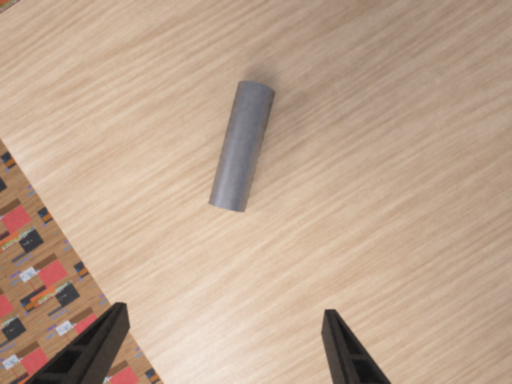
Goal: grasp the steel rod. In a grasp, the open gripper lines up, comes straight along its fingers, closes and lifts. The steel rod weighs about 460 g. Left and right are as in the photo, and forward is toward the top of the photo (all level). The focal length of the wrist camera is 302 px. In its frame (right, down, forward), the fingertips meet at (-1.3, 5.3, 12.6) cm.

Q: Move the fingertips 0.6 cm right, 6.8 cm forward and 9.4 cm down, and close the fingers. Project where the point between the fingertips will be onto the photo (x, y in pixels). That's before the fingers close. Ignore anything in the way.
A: (245, 165)

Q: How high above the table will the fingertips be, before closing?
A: 2.5 cm

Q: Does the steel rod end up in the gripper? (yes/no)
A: no

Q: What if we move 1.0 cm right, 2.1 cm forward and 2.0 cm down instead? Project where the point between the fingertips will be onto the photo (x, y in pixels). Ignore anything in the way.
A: (249, 255)

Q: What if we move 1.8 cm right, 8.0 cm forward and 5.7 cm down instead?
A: (265, 143)
